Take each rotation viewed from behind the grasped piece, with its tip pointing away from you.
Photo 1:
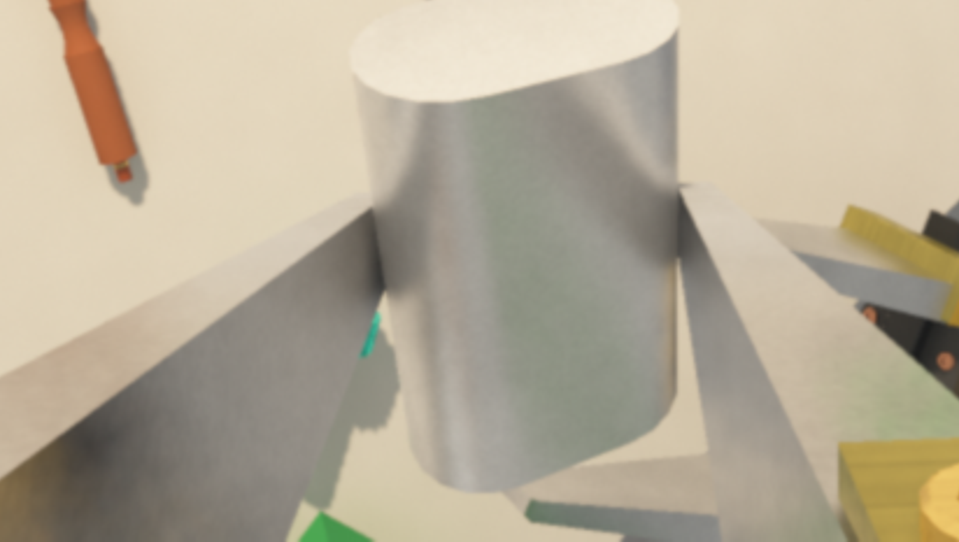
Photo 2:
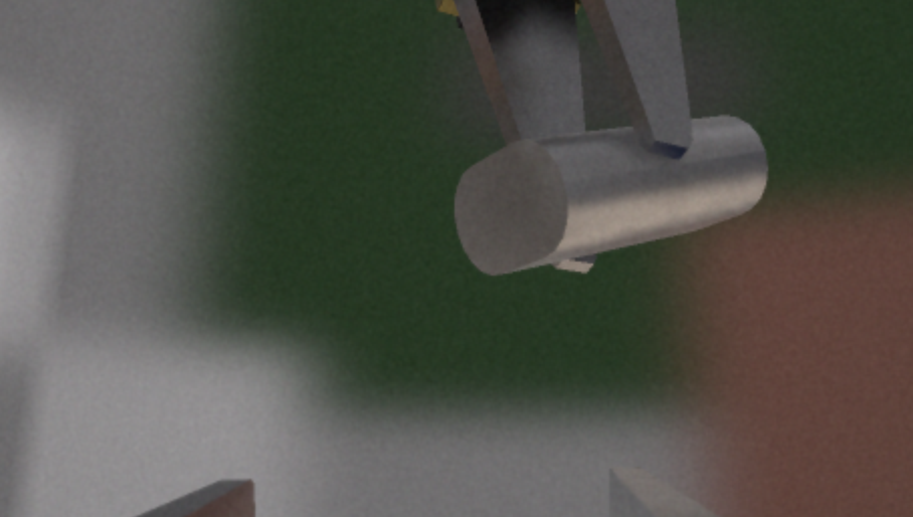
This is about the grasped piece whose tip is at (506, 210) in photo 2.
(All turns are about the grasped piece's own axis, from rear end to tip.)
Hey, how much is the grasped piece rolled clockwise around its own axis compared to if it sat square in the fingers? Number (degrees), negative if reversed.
-23
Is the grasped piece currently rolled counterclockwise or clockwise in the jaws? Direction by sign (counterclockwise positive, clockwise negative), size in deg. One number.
23
